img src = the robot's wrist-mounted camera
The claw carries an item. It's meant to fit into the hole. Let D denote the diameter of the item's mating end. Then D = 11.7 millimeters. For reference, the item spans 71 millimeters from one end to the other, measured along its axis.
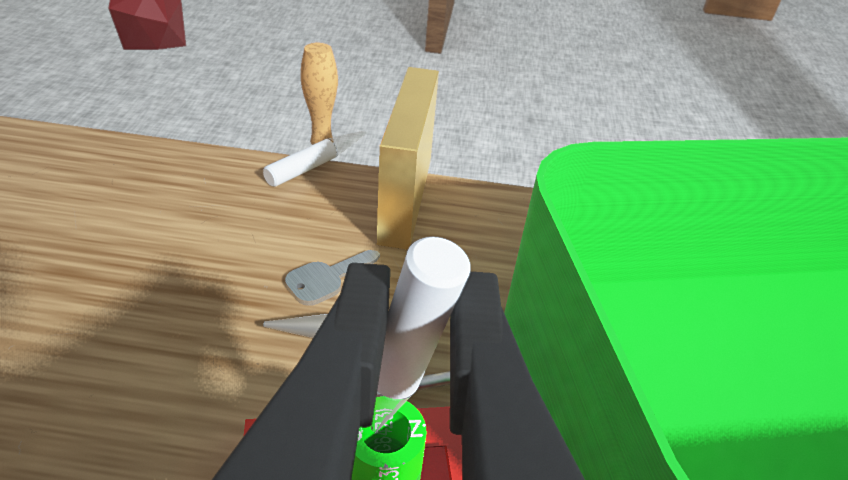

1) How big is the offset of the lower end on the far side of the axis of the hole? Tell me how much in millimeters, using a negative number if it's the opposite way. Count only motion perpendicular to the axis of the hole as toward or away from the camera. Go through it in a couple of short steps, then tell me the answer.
Lower end at (374, 427), hole at (386, 430)
Gap along the axis ≈ 2.2 mm
Pushed straight in, it lands at (374, 432)
Its miss has a component of 2.4 px towards the camera
Scale that way ≈ 3.35 px/mm
Offset = 2.4 / 3.35 = 0.7 mm
So: -0.7

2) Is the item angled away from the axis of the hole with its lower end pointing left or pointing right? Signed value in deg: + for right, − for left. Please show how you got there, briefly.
Lower end at (374, 427)
50 mm back along its center line: (415, 322)
If it were straight, that would be at (379, 296)
The difference has a component of 36.8 px right
At about 4.81 px/mm, that's 36.8 / 4.81 = 7.7 mm
Its top leans asin(7.7 / 50) = 9° that way, so its lower end points left
So: -9

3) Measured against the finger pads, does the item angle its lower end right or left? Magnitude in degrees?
10° left

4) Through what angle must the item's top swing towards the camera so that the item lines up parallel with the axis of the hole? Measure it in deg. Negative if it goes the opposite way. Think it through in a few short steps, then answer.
Lower end at (374, 427)
50 mm back along its center line: (415, 322)
If it were straight, that would be at (379, 296)
The difference has a component of 20.9 px towards the camera
At about 3.57 px/mm, that's 20.9 / 3.57 = 5.9 mm
Its top leans asin(5.9 / 50) = 7° that way, so its lower end points away from the camera
So: -7

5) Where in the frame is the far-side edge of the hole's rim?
(387, 408)

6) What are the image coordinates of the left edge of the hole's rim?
(361, 429)

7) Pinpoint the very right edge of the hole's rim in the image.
(411, 431)

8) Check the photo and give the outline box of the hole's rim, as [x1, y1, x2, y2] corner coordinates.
[361, 408, 411, 453]

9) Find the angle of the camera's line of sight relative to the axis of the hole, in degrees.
32

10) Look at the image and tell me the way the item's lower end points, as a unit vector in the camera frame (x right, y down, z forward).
[-0.22, 0.65, 0.72]

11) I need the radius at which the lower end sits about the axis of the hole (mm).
3.1
